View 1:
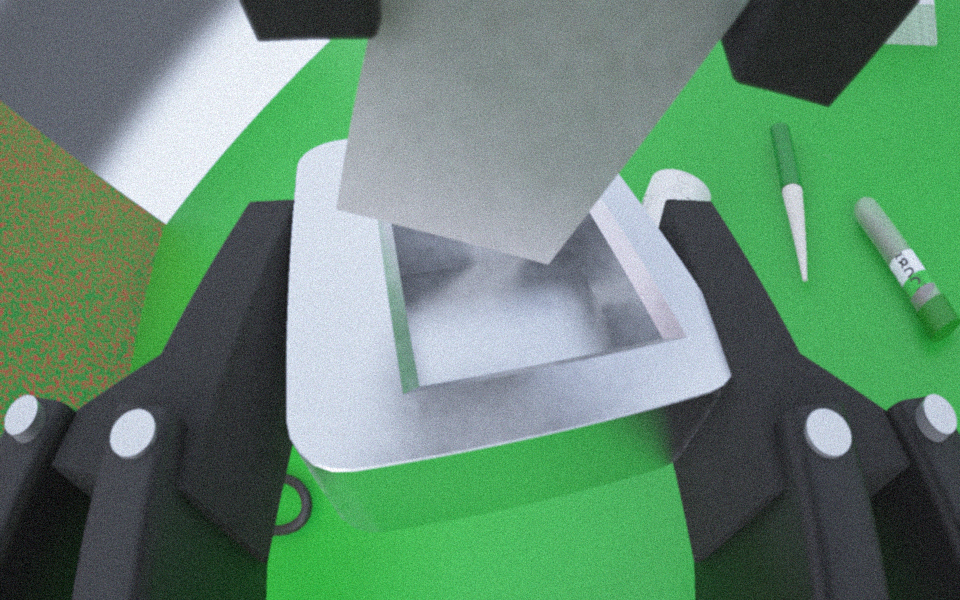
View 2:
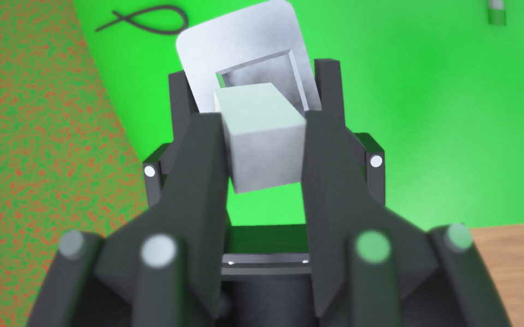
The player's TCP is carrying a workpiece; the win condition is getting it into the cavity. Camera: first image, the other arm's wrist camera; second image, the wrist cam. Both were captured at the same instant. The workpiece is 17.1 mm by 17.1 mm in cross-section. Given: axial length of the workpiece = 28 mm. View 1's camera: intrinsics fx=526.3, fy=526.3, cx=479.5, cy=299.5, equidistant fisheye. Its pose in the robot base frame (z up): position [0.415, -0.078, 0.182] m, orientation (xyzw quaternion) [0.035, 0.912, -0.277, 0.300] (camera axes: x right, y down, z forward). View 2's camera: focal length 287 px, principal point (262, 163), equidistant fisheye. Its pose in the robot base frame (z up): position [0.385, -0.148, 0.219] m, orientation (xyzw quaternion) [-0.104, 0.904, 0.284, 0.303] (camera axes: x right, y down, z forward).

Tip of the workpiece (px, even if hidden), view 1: (455, 164)
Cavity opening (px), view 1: (515, 262)
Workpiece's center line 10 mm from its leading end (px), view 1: (493, 75)
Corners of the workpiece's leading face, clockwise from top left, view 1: (384, 86), (541, 132), (539, 261), (343, 210)
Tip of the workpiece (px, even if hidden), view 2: (243, 111)
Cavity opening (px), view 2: (264, 97)
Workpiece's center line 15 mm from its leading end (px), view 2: (255, 134)
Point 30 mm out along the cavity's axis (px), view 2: (258, 120)
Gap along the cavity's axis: 13.0 mm
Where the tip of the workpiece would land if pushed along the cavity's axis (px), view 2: (248, 102)
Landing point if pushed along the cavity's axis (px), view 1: (459, 271)

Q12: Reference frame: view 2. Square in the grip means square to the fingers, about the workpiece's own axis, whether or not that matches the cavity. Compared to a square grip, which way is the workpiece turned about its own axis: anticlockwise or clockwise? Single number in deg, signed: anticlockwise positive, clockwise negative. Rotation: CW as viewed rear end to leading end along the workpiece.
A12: -0.7

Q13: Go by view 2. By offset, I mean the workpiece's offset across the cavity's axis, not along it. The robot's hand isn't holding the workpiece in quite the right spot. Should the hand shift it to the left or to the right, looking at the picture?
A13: It should shift it to the right.

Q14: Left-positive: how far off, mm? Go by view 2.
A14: 5.8 mm

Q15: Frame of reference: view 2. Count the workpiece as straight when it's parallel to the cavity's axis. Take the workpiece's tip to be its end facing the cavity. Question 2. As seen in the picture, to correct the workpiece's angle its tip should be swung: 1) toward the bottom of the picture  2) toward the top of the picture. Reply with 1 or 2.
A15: 1

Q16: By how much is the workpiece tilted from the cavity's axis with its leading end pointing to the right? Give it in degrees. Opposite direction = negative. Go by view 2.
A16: -19.1

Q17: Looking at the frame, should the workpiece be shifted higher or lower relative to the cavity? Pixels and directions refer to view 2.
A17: Higher

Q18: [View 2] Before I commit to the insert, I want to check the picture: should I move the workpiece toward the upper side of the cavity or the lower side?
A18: Move it toward the upper side in the picture.

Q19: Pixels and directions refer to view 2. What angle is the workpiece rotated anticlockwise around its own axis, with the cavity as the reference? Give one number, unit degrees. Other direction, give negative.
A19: -15.5
